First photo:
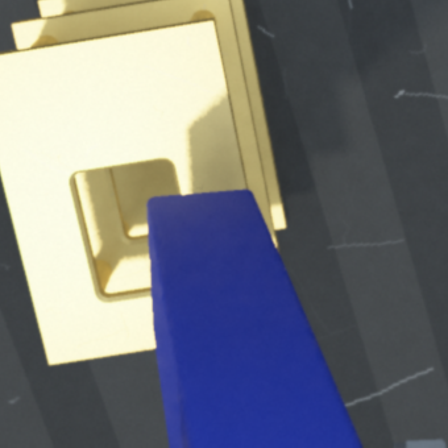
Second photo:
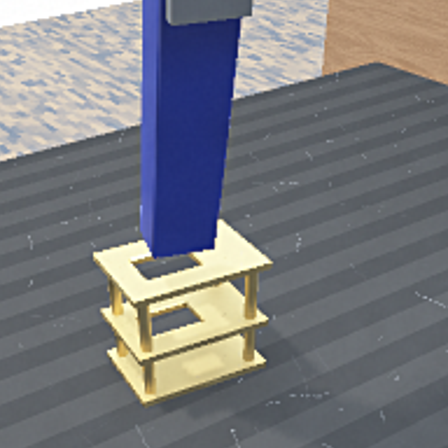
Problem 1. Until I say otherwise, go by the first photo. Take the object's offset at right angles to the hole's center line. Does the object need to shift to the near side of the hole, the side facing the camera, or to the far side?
far

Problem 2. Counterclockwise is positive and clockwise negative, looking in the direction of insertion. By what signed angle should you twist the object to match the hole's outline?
+9°

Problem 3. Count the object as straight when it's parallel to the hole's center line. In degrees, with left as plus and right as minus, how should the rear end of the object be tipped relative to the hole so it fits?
+10°

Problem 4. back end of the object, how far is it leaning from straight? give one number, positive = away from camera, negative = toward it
-6°

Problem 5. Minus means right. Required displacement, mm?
12.6 mm

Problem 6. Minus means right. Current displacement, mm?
-12.6 mm
